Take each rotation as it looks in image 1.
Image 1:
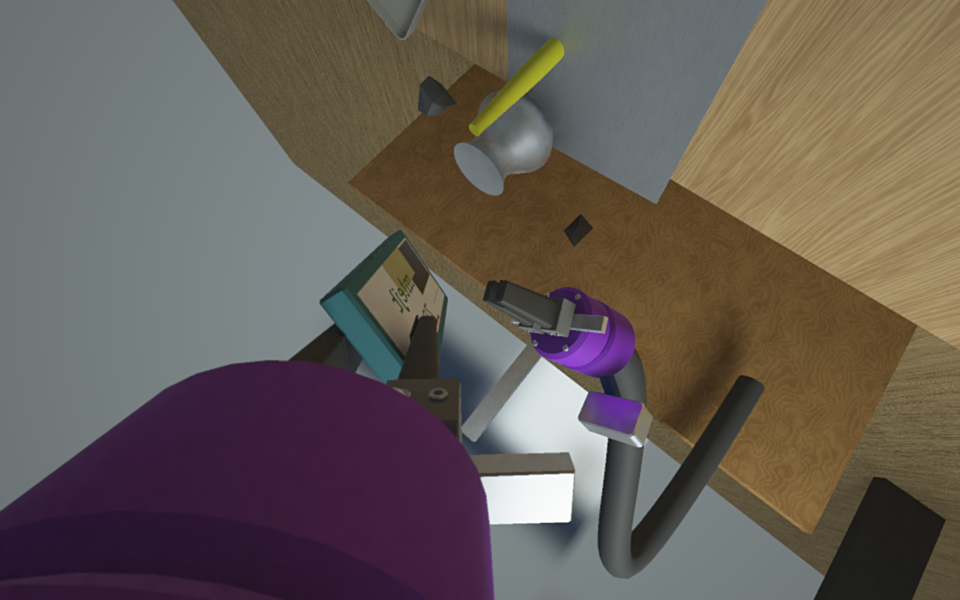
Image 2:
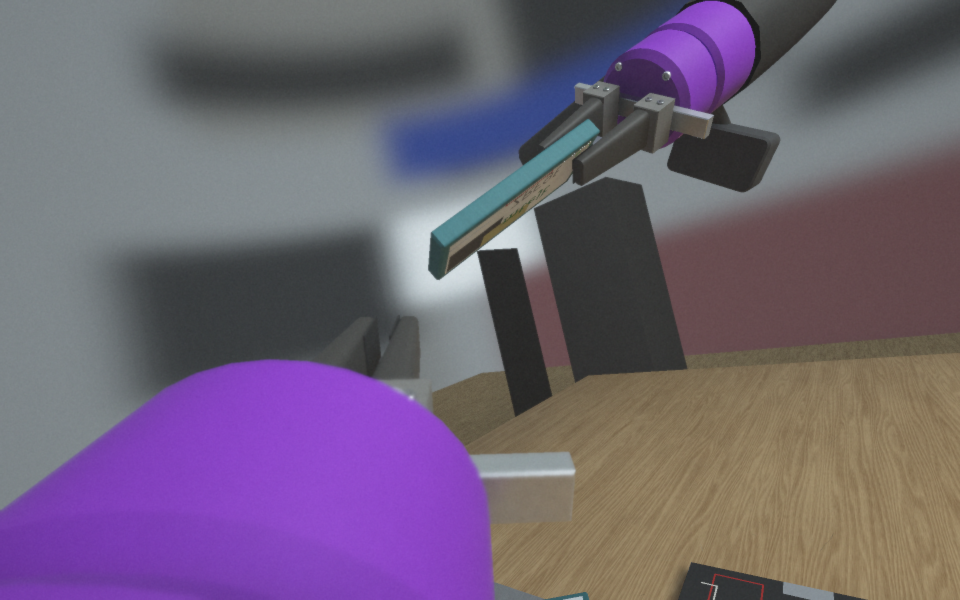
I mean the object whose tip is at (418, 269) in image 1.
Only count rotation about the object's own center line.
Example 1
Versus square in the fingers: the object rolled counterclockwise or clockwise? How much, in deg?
Counterclockwise, 31°
